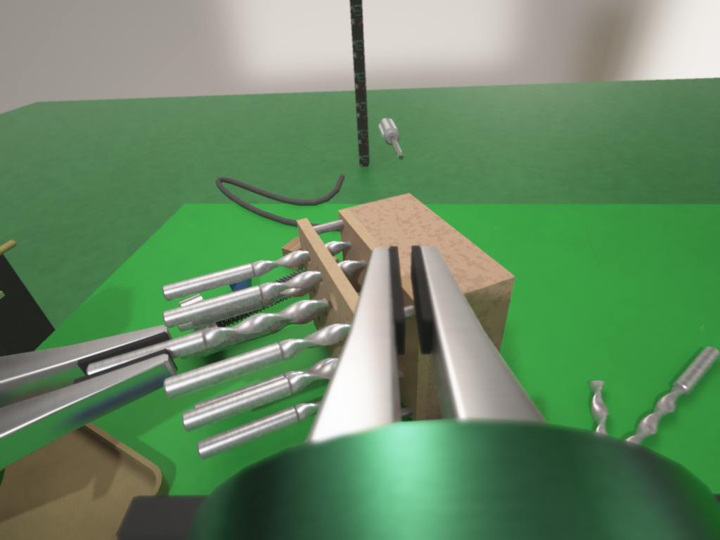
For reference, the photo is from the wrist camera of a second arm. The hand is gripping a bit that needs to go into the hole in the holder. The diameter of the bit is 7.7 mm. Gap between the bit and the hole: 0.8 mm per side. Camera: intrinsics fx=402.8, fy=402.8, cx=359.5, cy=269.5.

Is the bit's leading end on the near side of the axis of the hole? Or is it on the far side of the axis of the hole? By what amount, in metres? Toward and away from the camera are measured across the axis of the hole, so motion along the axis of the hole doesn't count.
Can't tell exactly from this view: probably between 0.003 m to the near side and 0.007 m to the far side. I'd look again from closer, or from another side.
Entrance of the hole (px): (333, 300)
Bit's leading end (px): (326, 302)
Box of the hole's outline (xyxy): [329, 290, 337, 310]
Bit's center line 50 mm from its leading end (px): (210, 337)
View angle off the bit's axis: 79.6°
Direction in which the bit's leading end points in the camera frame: [0.92, -0.27, 0.28]
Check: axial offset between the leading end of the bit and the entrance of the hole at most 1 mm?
No
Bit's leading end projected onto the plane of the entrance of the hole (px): (333, 300)
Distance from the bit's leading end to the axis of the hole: 0.000 m
